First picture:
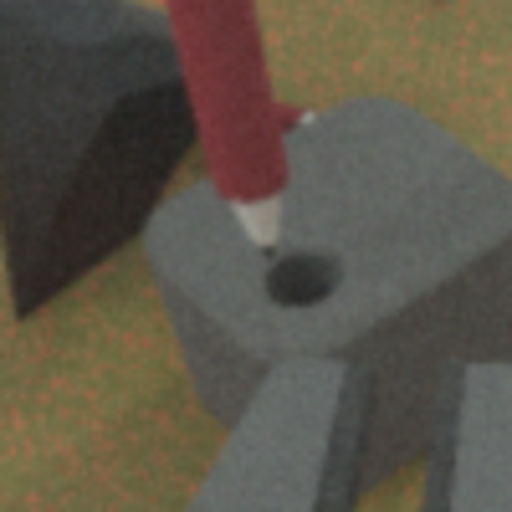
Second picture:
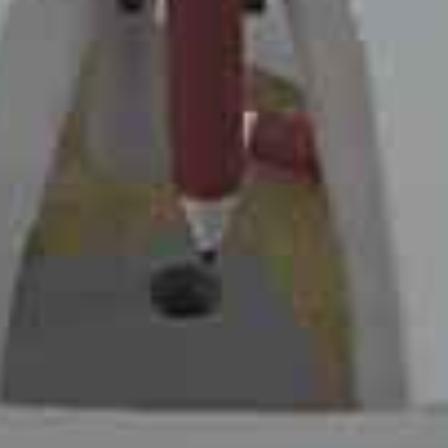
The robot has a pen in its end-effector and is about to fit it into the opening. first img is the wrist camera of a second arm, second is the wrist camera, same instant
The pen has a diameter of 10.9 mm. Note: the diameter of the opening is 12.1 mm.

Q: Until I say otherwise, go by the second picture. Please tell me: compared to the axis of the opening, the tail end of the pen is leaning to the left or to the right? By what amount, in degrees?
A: 1° left
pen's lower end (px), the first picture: x=270, y=258
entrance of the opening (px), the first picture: x=300, y=276
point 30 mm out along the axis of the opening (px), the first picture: x=265, y=131
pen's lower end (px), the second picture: x=208, y=264
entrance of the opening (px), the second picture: x=185, y=288
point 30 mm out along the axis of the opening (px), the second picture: x=183, y=142
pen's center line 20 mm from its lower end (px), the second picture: x=207, y=164
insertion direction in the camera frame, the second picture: [-0.01, 0.87, 0.50]
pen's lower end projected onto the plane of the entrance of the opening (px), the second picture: x=208, y=289
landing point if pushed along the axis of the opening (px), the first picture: x=277, y=282
